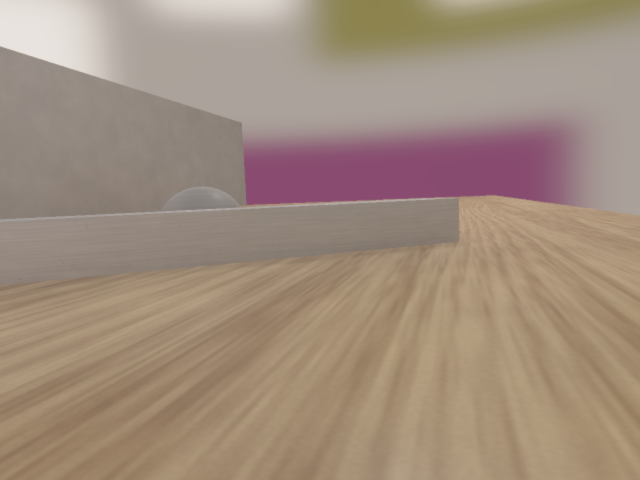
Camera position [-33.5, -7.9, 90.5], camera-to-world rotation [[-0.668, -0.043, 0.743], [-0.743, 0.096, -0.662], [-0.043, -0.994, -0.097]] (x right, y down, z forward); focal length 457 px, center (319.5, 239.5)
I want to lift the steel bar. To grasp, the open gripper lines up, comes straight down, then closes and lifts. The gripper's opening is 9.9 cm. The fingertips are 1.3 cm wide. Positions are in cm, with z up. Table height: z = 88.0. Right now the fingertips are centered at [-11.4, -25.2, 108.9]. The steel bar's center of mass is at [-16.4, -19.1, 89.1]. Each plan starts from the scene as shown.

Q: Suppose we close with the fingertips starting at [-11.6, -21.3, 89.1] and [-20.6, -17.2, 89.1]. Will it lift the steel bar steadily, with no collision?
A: Yes

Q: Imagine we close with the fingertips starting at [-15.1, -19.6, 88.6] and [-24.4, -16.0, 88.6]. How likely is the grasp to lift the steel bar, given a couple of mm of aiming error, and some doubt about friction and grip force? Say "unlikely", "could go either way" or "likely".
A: unlikely

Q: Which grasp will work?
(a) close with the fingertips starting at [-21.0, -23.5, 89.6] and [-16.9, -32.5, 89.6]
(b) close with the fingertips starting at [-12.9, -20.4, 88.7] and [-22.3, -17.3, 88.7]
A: (b)

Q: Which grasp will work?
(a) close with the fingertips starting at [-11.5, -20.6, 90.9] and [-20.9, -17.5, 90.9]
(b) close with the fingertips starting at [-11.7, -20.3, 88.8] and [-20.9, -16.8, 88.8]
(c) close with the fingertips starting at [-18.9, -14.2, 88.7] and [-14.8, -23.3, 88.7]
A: (b)

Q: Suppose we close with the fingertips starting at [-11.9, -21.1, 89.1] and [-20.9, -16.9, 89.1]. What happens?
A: It's held firmly, and lifts cleanly.

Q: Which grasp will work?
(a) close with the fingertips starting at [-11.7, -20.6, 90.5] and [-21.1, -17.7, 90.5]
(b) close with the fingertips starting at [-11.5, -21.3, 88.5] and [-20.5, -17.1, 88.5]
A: (b)

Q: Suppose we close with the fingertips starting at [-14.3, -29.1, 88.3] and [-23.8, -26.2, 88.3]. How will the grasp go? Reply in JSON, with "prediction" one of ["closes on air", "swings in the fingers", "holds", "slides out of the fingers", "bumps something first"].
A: {"prediction": "swings in the fingers"}

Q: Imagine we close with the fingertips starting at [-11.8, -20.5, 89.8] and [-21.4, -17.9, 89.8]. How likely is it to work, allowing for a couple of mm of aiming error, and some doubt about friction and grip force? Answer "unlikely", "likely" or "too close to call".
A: too close to call
